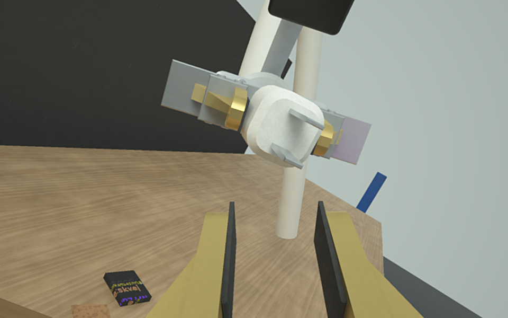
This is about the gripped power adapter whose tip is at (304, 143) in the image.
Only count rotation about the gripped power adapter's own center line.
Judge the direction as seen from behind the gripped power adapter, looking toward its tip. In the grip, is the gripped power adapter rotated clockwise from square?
no
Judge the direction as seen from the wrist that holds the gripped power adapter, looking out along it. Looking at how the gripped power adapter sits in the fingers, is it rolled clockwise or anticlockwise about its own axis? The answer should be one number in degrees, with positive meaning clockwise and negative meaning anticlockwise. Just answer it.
-10
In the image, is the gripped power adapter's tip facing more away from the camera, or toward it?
toward
